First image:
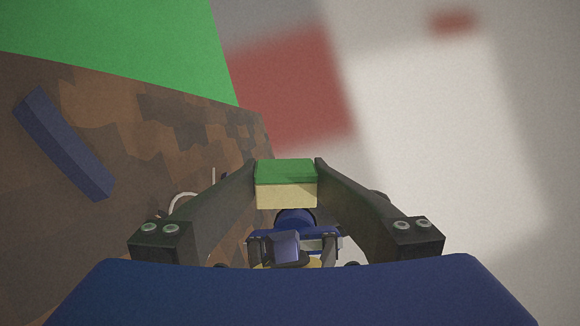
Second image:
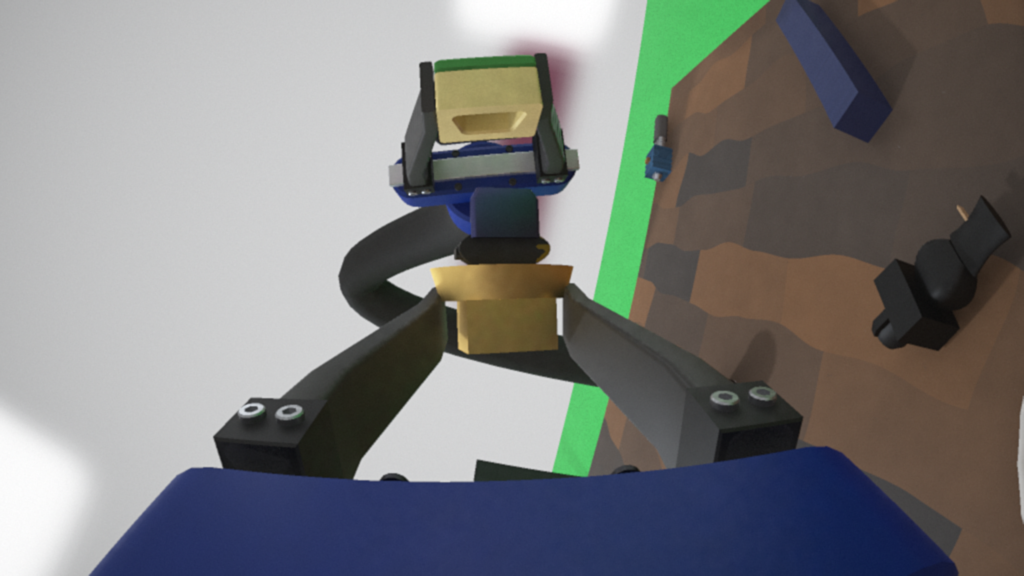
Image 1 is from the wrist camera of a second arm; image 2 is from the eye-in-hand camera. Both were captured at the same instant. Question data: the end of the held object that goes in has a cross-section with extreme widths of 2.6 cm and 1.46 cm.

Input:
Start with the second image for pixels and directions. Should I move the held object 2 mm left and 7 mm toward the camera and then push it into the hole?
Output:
No. Tilt the held object's back end 5° right and 6° toward the camera, pivoting on its tip. Turn it 9° counterclockwise, as seen from its back end. Then make that move, and push it straight in.
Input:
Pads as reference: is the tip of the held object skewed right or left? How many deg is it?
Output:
0°
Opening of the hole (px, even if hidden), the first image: (285, 198)
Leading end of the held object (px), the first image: (282, 235)
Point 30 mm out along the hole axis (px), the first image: (285, 233)
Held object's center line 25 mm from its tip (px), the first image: (285, 263)
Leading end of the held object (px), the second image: (501, 191)
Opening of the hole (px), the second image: (488, 123)
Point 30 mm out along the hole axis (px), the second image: (496, 195)
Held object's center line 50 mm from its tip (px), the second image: (505, 322)
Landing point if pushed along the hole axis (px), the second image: (494, 131)
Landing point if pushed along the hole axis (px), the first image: (282, 203)
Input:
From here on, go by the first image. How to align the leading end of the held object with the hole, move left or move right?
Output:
Right
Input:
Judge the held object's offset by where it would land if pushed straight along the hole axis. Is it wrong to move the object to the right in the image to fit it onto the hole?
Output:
No
